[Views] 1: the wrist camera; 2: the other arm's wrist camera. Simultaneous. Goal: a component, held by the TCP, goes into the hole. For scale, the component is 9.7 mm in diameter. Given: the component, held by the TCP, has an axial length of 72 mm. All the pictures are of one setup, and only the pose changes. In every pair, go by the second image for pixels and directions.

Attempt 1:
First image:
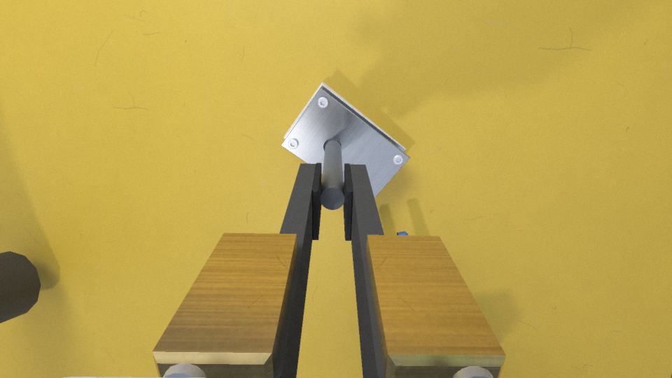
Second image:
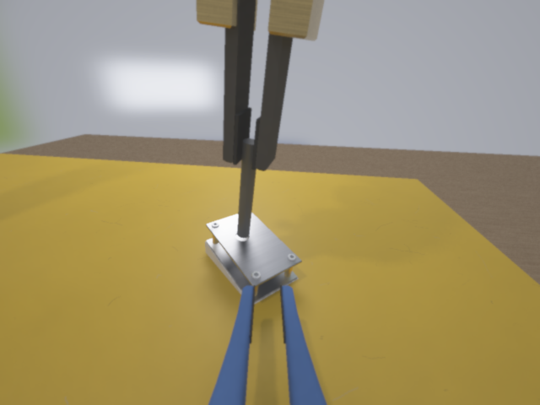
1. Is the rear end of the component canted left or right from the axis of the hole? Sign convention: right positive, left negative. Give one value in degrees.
0
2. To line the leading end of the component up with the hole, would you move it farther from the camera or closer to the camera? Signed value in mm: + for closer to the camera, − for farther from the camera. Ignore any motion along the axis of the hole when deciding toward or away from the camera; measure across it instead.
0
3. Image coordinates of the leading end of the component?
(243, 233)

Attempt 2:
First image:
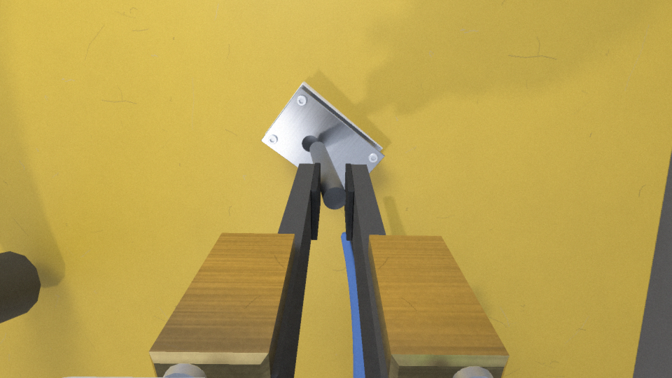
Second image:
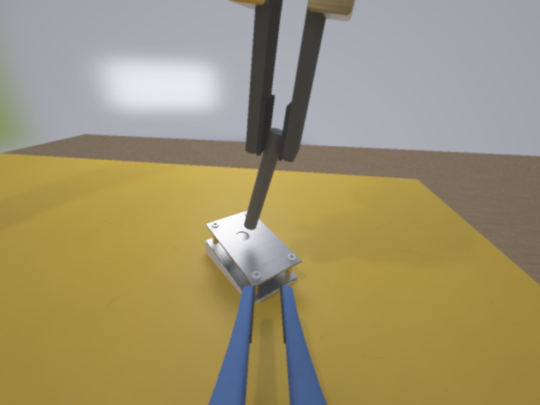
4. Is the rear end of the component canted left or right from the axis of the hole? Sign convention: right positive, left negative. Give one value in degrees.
8
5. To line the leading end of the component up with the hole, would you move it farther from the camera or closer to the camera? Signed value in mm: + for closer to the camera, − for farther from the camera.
-2
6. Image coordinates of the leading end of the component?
(250, 225)

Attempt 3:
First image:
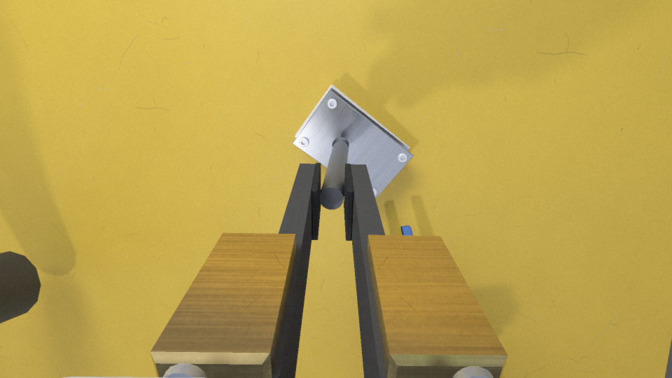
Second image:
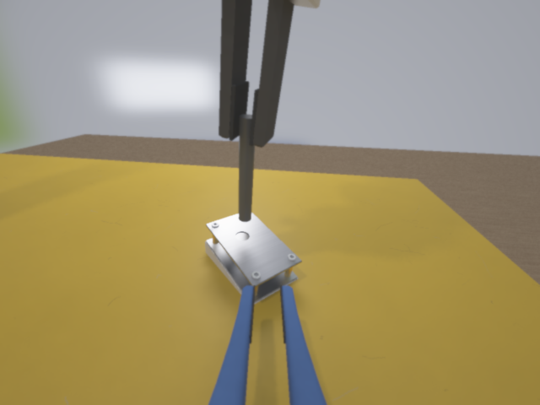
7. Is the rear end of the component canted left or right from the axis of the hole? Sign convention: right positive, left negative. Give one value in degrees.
-3
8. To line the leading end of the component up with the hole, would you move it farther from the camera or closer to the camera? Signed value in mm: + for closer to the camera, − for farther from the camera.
2
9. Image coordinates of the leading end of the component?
(244, 218)

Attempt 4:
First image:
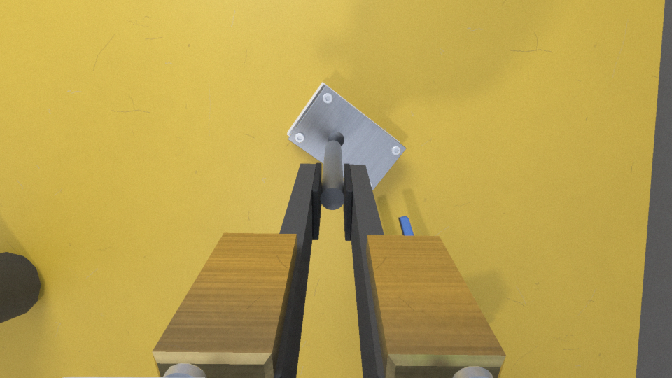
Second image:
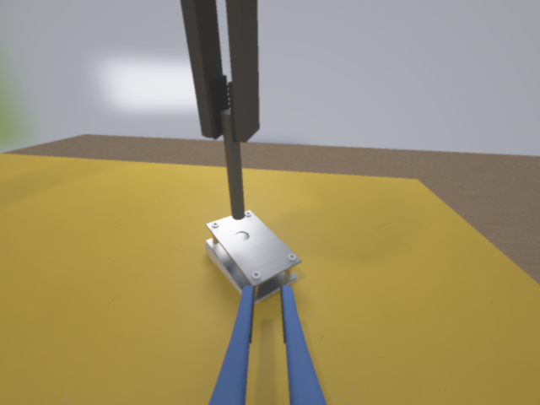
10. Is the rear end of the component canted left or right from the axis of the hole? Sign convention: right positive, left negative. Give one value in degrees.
-7
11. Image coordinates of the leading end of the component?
(238, 216)

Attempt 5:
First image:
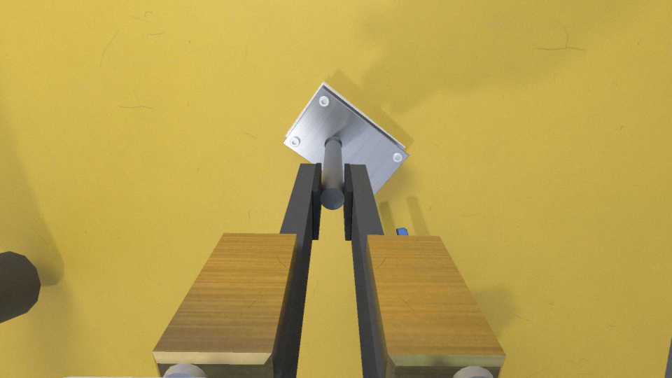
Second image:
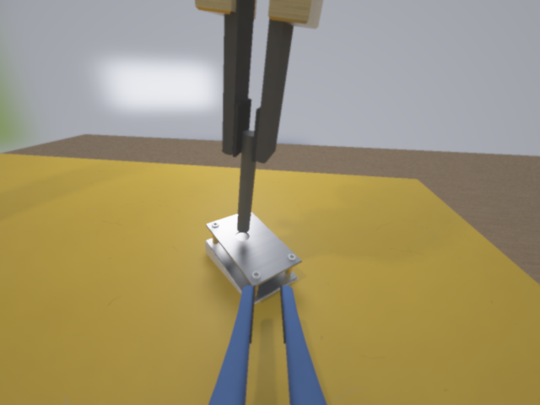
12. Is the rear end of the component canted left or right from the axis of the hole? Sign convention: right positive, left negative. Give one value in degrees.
0
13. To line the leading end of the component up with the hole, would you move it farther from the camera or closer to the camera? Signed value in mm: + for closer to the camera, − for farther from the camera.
0
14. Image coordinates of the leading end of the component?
(243, 228)
